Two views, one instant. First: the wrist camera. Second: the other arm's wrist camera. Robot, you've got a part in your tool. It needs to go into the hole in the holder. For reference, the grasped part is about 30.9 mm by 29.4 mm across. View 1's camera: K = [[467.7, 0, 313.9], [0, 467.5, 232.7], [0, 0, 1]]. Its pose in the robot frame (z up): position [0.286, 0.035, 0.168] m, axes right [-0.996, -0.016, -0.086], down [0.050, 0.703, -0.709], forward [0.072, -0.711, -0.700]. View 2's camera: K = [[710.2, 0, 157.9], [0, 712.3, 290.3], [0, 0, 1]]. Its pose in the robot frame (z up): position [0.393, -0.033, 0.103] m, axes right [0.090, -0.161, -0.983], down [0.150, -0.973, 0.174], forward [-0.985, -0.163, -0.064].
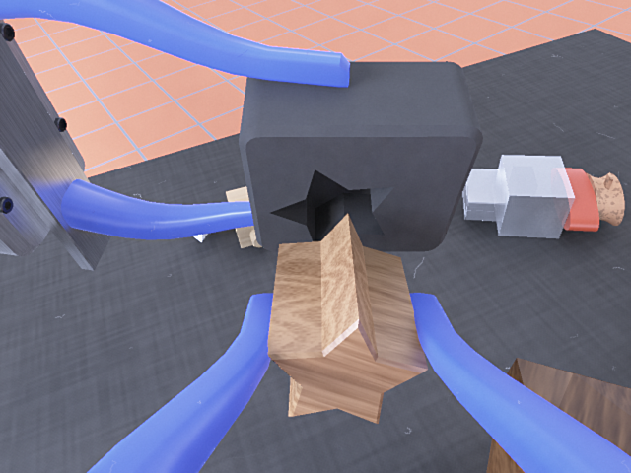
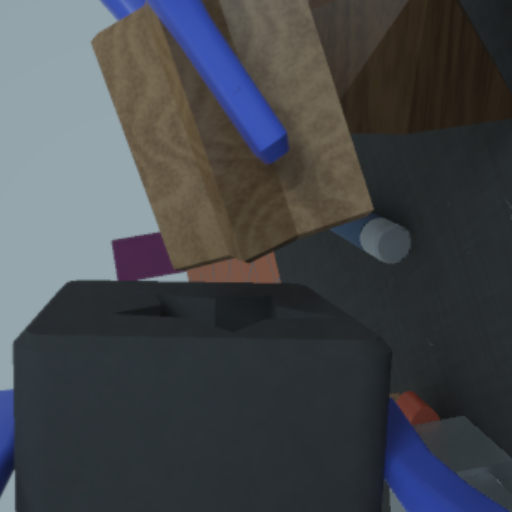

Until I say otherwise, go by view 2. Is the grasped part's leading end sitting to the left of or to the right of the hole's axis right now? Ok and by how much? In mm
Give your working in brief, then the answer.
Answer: Leading end at (277, 238), hole at (220, 309)
Gap along the axis ≈ 10.7 mm
Pushed straight in, it lands at (274, 309)
Its miss has a component of 53.7 px to the right
Scale that way ≈ 6.66 px/mm
Offset = 53.7 / 6.66 = 8.1 mm
Final answer: right, 8.1 mm
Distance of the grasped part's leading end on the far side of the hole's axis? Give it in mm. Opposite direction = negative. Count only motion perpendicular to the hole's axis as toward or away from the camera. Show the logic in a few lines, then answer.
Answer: View 2: leading end at (277, 238), hole at (220, 309)
View 1: leading end at (337, 264), hole at (335, 212)
Let g be the gap along the axis, d the offset away from view 2's camera, and s the offset to the right in view 2
s ≈ 8.1 mm
In view 2 it looks 10.8 mm out along the axis: 0.99 g + 0.17 d - 0.01 s = 10.8
In view 1 it looks 0.0 mm across the axis (right is positive): 0.98 d - 0.19 s = 0.0
Solving: g = 10.7 mm, d = 1.6 mm
Final answer: 1.6
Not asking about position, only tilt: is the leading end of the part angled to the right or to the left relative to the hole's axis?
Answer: right
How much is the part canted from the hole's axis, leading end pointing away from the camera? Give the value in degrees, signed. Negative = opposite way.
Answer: 3
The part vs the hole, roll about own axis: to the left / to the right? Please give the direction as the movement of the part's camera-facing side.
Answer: left
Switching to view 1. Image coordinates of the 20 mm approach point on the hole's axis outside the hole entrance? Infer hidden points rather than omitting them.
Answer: (337, 280)
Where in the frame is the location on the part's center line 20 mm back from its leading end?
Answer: (340, 319)
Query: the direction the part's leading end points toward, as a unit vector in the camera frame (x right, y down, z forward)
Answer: [0.01, -0.56, 0.83]
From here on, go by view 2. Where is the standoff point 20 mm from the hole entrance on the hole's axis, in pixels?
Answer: (224, 174)
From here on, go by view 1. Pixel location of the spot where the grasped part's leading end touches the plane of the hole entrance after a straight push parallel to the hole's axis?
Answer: (336, 231)
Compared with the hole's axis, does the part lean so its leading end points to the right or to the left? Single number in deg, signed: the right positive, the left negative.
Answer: -1
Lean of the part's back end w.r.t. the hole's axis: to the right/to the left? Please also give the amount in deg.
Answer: right, 1 degree
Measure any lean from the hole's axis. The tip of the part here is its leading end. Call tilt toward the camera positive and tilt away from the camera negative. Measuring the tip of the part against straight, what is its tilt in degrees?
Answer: -21°
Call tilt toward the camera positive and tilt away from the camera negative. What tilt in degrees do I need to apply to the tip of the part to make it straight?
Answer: +21°
